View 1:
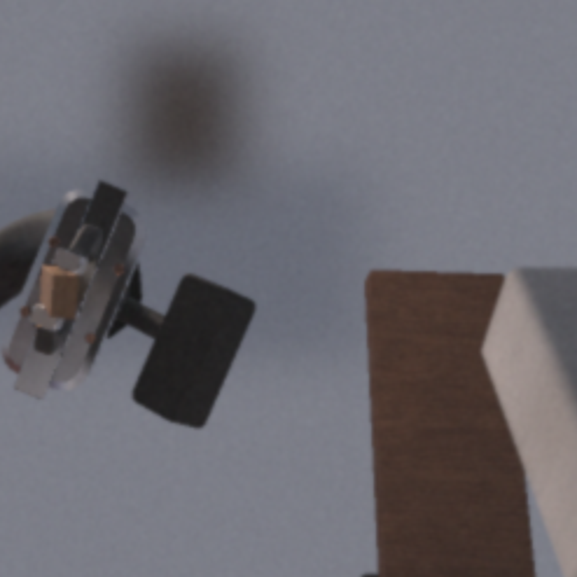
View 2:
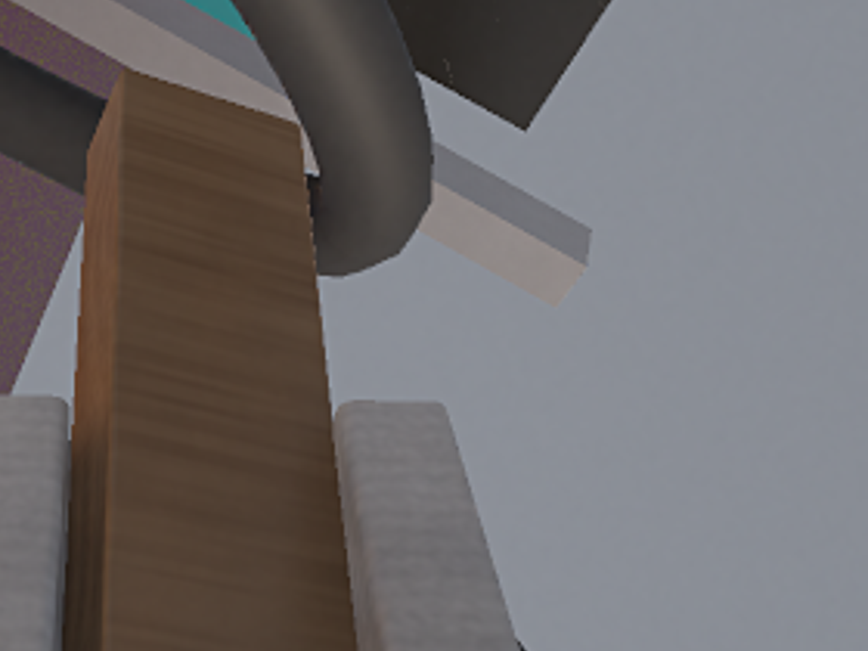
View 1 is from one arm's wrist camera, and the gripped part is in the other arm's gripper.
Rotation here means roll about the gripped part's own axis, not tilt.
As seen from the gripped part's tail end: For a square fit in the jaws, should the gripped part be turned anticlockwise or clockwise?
Anticlockwise
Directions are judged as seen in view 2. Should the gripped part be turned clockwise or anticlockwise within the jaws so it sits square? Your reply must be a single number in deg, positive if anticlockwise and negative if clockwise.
19
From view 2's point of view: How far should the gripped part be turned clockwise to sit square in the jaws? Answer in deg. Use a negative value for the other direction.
-19
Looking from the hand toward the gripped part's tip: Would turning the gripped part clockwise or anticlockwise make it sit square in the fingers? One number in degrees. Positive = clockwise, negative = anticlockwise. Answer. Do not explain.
-19
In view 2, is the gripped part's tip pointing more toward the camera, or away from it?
Away
